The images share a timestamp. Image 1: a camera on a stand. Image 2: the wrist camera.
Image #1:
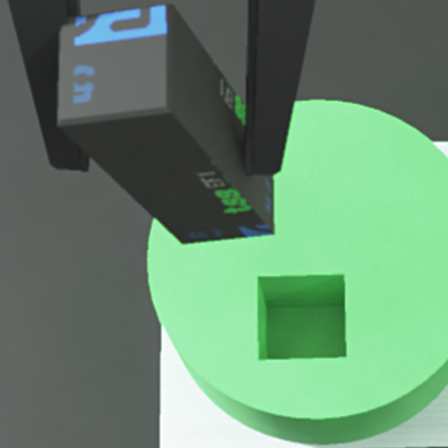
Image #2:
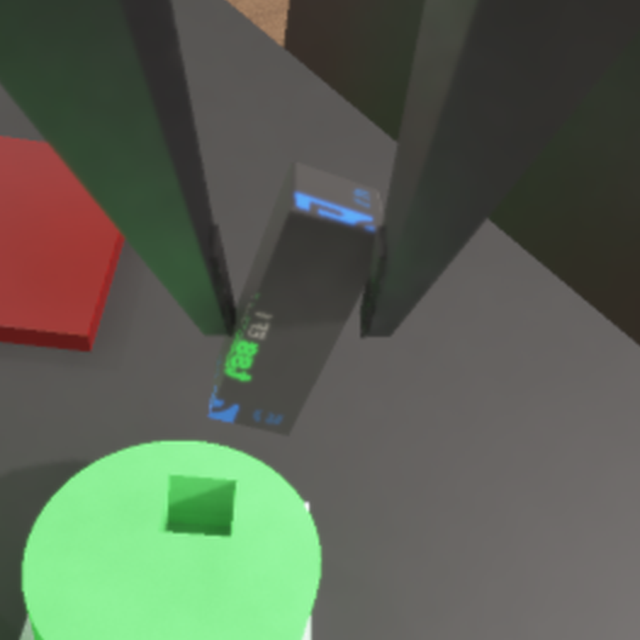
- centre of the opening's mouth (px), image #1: [301, 316]
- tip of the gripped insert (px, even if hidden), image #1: [229, 196]
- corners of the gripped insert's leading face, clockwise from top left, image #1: [186, 160], [271, 150], [272, 233], [186, 242]
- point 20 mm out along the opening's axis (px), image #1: [296, 292]
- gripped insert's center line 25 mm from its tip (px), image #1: [189, 150]
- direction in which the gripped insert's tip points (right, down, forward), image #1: [0.17, 0.24, 0.96]
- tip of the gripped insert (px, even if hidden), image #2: [250, 399]
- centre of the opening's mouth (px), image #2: [199, 504]
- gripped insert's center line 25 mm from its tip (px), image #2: [280, 330]
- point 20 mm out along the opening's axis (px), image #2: [202, 465]
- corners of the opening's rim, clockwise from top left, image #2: [168, 474], [236, 480], [231, 537], [158, 531]
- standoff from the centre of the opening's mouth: 60 mm
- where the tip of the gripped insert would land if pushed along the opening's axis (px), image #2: [233, 530]
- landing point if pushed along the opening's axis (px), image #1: [256, 284]

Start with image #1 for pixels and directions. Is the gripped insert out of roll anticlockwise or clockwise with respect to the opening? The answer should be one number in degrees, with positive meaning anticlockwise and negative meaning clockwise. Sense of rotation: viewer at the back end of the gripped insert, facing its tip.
0

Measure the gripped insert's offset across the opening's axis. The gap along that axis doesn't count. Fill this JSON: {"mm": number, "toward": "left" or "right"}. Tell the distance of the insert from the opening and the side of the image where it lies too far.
{"mm": 9, "toward": "left"}

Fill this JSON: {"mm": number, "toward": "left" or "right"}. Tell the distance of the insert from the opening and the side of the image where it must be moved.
{"mm": 9, "toward": "right"}

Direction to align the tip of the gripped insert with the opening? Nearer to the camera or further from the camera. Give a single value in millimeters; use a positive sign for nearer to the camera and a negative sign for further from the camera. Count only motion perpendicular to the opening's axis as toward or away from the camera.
+12

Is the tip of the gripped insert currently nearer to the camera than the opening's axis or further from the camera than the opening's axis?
further

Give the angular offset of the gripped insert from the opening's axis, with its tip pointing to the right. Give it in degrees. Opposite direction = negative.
+12

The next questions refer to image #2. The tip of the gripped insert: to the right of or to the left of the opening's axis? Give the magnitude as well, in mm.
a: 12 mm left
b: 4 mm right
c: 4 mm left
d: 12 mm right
d

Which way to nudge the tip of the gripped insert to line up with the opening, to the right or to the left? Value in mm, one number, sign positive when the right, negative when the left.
-12

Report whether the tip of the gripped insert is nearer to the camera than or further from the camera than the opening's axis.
nearer
